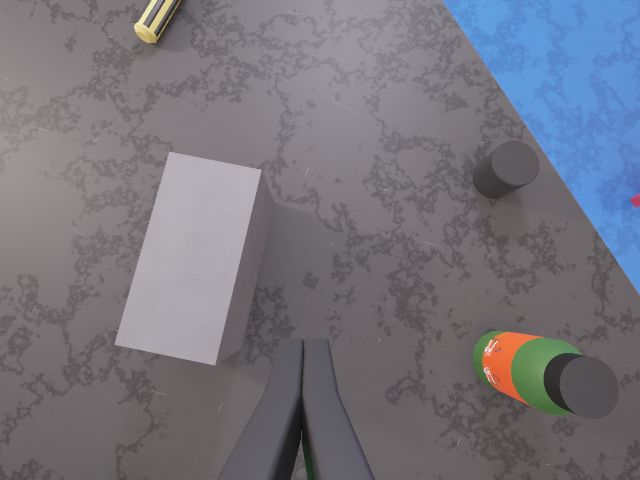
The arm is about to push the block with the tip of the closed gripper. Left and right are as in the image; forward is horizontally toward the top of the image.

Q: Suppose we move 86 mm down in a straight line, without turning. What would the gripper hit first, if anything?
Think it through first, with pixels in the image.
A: Path of the gripper's tip: (304, 362) to (308, 337)
Height above the table: 132 mm to 46 mm
Nothing is in the way.
Answer: Nothing
